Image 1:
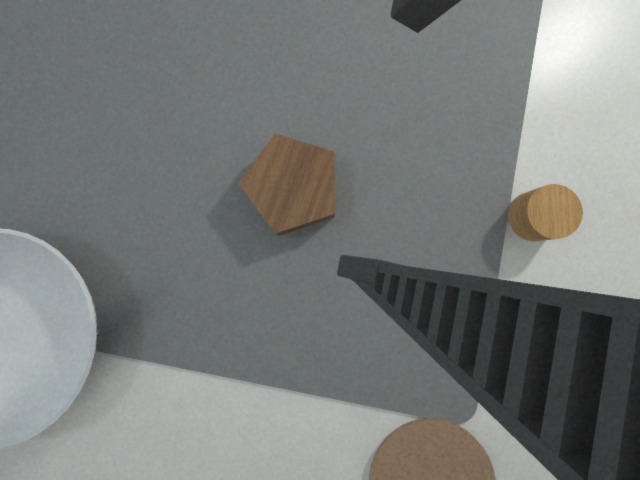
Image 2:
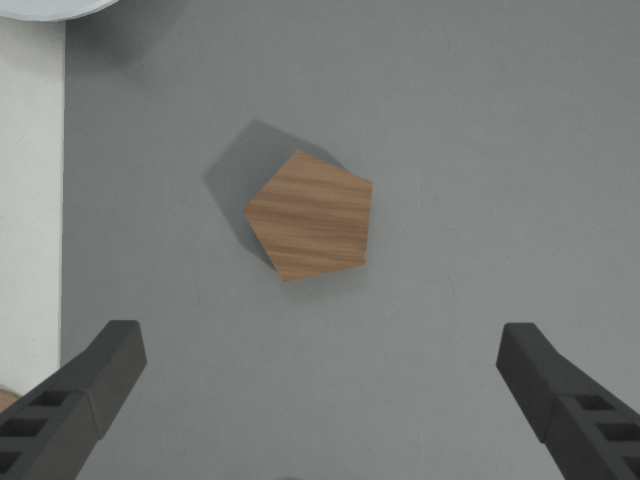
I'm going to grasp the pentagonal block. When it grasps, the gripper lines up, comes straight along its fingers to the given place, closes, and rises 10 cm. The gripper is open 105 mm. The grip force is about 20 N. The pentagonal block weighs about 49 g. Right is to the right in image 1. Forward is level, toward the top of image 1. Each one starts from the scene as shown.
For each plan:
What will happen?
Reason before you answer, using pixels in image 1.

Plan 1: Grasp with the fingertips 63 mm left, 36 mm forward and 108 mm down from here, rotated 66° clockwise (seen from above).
Open fingertips: [202, 157] and [340, 128]
Their height above the table: 16 mm
Way in: clear.
The fingers overlap it by 11 mm from their tips.
They meet a corner or a slope.
That's too steep for friction to hold.
Answer: It slips out as the fingers close.

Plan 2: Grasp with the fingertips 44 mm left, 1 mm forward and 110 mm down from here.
Open fingertips: [282, 258] and [311, 122]
Their height above the table: 15 mm
Way in: clear.
The fingers overlap it by 12 mm from their tips.
Width at the pads: 68 mm
Once gripped, the pads press on it about 20° from head-on.
Weight: about 49 g
Center of mass: [292, 186]
The pads can hold that.
Answer: It's held firmly, and lifts cleanly.
